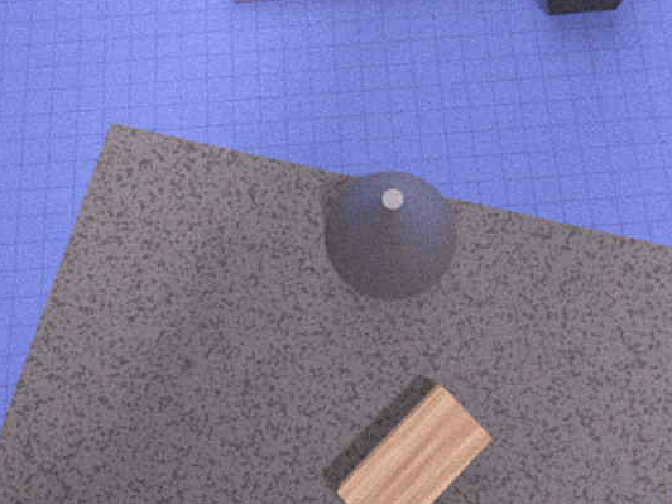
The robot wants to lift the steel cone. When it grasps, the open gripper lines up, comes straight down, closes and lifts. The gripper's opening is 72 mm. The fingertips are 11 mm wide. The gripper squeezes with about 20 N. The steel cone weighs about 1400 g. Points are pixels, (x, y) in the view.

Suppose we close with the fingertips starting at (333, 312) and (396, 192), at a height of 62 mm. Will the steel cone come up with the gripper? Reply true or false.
false
